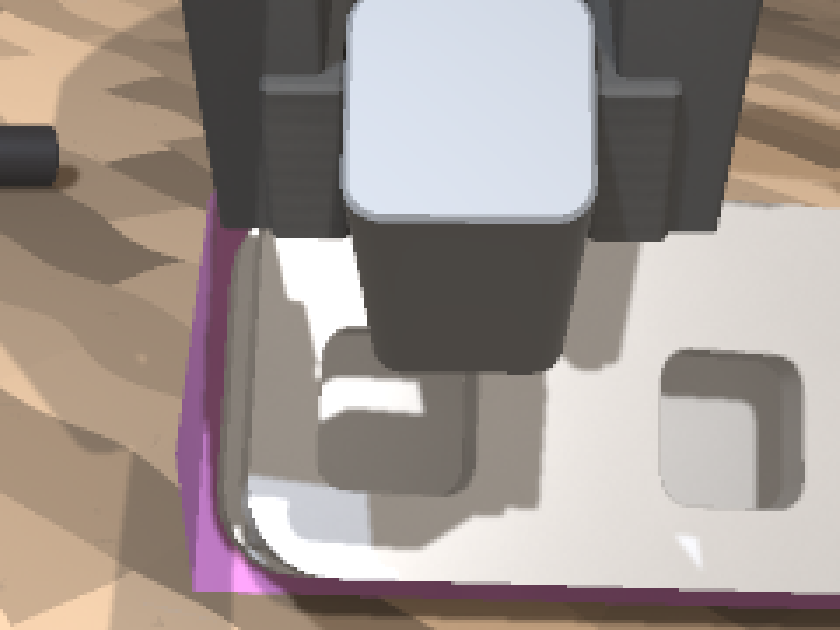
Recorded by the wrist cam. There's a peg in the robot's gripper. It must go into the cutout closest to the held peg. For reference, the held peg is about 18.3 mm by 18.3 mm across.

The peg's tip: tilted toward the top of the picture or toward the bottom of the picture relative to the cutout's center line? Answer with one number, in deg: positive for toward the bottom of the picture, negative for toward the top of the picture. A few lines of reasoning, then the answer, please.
Tip at (468, 281)
30 mm back along its center line: (469, 177)
If it were straight, that would be at (568, 227)
The difference has a component of 47.9 px toward the top of the picture
At about 12.16 px/mm, that's 47.9 / 12.16 = 3.9 mm
Its back end leans asin(3.9 / 30) = 7° that way, so its tip points toward the bottom of the picture
=> 7
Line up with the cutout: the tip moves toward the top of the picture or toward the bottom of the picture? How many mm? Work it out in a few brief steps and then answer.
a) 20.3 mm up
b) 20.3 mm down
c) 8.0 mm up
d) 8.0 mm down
Tip at (468, 281), cutout at (400, 410)
Gap along the axis ≈ 54.9 mm
Pushed straight in, it lands at (350, 345)
Its miss has a component of 64.0 px toward the top of the picture
Scale that way ≈ 8.02 px/mm
Offset = 64.0 / 8.02 = 8.0 mm
=> d
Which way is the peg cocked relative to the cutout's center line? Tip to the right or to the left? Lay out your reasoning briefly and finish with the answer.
Tip at (468, 281)
30 mm back along its center line: (469, 177)
If it were straight, that would be at (568, 227)
The difference has a component of 93.9 px to the left
At about 11.86 px/mm, that's 93.9 / 11.86 = 7.9 mm
Its back end leans asin(7.9 / 30) = 15° that way, so its tip points to the right
=> right
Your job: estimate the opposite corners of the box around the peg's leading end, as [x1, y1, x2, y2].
[376, 195, 559, 370]
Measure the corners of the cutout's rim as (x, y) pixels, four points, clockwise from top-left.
(325, 324), (479, 335), (475, 496), (316, 489)
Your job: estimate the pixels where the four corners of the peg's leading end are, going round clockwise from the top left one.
(381, 195), (557, 197), (559, 370), (376, 368)
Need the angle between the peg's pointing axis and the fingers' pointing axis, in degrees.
29
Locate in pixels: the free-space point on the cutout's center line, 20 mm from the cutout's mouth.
(440, 396)
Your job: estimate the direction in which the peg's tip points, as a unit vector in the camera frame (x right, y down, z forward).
[0.00, 0.36, 0.93]
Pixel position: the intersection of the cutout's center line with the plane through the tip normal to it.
(533, 366)
